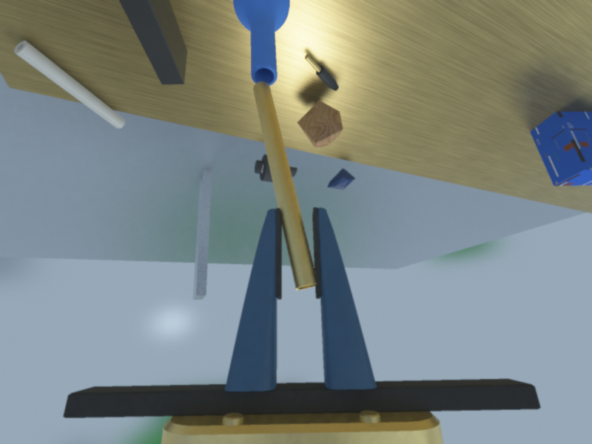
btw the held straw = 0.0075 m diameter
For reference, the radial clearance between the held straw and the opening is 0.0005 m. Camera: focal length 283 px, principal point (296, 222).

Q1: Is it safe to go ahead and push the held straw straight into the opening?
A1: No. Swing the held straw's tail end 8° left, pivoting on its tip. Shift the held straw 1.4 mm right and 3.4 mm towards the camera. Then push it straight in.
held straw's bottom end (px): (261, 88)
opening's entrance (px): (264, 76)
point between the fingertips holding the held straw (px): (296, 211)
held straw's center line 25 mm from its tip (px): (272, 134)
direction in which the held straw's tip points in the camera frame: [-0.21, -0.91, 0.36]
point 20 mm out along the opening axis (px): (265, 114)
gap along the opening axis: 3.2 mm
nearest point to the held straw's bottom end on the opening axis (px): (264, 82)
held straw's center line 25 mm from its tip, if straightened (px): (262, 136)
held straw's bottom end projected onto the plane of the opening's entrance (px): (261, 83)
